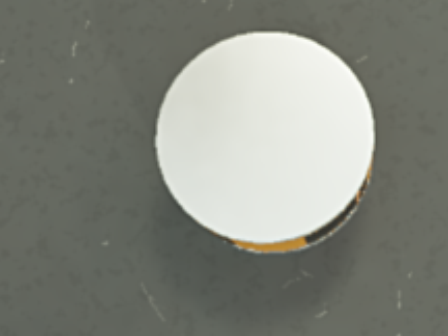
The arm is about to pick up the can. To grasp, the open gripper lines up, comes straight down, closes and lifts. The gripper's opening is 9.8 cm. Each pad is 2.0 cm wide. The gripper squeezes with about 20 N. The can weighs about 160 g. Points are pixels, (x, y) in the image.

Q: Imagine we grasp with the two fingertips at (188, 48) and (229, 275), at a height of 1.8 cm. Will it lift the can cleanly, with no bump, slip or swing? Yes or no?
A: Yes
